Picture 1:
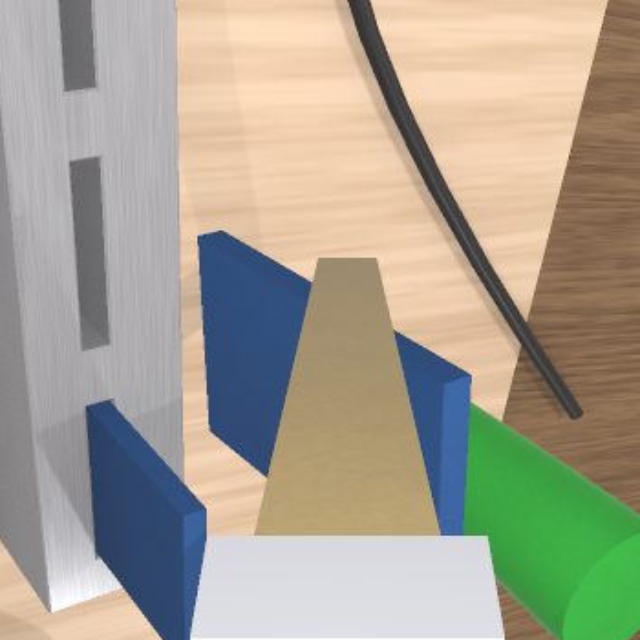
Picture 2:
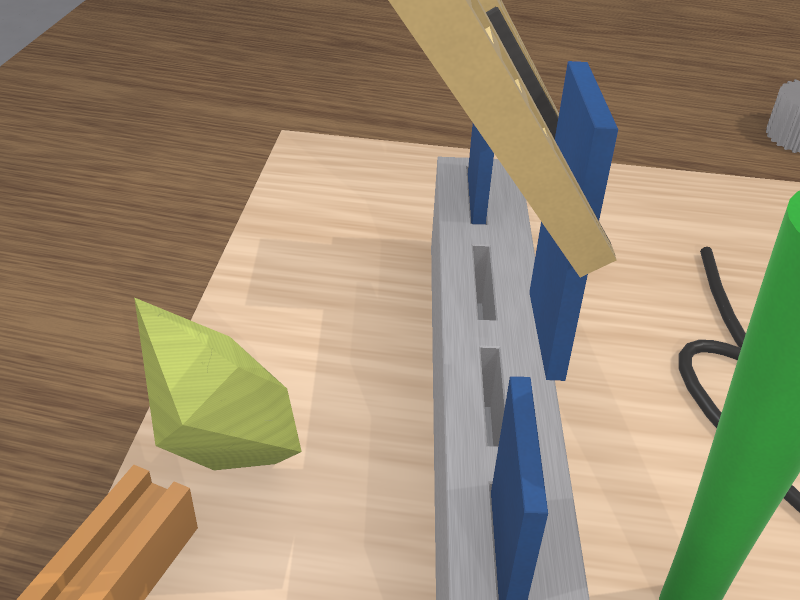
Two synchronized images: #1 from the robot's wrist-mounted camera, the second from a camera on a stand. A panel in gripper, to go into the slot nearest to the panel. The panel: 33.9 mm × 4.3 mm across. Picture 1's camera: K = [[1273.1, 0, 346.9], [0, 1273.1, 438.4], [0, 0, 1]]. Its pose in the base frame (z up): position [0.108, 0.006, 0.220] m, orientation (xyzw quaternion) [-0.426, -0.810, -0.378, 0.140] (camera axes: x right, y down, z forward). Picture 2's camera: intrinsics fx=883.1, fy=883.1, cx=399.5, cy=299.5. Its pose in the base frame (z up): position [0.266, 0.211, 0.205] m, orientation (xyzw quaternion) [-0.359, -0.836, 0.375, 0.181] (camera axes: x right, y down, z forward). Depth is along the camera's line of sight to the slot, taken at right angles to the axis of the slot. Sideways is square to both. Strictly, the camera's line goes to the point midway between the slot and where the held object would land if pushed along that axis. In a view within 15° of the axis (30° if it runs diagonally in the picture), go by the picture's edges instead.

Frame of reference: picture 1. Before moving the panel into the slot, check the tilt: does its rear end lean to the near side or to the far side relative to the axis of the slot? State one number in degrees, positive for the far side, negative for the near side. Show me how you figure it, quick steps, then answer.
Tip at (214, 333)
50 mm back along its center line: (402, 465)
If it were straight, that would be at (395, 498)
The difference has a component of 15.4 px to the near side
At about 4.82 px/mm, that's 15.4 / 4.82 = 3.2 mm
Its rear end leans asin(3.2 / 50) = 4° that way, so its tip points to the far side
So: -4
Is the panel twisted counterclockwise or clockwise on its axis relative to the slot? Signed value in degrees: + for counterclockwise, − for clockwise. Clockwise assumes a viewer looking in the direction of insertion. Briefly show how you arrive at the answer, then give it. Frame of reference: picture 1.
Across its tip, its midline runs from (209, 232) to (220, 426)
Matched to the slot, that would run from (209, 232) to (219, 427)
So it's rolled about 0°
So: 0
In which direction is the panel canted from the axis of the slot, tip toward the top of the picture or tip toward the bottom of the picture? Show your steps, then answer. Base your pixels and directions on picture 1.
Tip at (214, 333)
50 mm back along its center line: (402, 465)
If it were straight, that would be at (395, 498)
The difference has a component of 28.4 px toward the top of the picture
At about 7.57 px/mm, that's 28.4 / 7.57 = 3.8 mm
Its rear end leans asin(3.8 / 50) = 4° that way, so its tip points toward the bottom of the picture
So: Down
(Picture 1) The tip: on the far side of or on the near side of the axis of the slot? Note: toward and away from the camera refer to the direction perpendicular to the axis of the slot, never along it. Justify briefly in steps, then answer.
Picture 1: tip at (214, 333), slot at (91, 258)
Picture 2: tip at (546, 334), slot at (493, 393)
Let g be the gap along the axis, d the offset away from picture 1's camera, and s the offset downward in picture 1
s ≈ -4.8 mm
In picture 1 it looks 21.8 mm out along the axis: 0.56 g + 0.83 d + 0.02 s = 21.8
In picture 2 it looks 15.7 mm out along the axis: 0.69 g - 0.47 d - 0.54 s = 15.7
Solving: g = 25.3 mm, d = 9.3 mm
So: Far side
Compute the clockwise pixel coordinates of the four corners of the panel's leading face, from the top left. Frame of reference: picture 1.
(196, 235), (221, 229), (231, 423), (208, 430)
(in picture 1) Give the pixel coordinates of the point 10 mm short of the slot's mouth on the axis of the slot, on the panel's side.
(117, 283)
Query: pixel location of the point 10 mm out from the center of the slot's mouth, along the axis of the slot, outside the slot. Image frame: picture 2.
(497, 366)
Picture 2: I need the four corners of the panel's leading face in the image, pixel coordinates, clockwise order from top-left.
(529, 293), (546, 293), (565, 381), (545, 380)
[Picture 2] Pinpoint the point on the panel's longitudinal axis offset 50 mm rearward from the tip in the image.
(582, 140)
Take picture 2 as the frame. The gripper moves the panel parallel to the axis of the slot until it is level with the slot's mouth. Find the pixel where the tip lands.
(532, 406)
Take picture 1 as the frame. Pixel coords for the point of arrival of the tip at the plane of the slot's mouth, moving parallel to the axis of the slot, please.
(144, 269)
